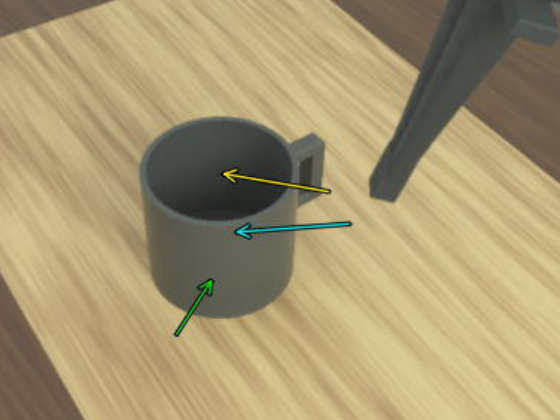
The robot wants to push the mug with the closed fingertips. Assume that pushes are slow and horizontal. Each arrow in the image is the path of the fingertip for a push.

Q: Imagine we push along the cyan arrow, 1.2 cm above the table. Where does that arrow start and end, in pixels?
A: From [349, 223] to [237, 232]

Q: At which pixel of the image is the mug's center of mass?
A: [228, 221]

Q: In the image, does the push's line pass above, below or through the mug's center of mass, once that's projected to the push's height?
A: Above it

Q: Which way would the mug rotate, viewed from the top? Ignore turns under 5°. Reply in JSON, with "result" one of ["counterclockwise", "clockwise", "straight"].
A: {"result": "counterclockwise"}
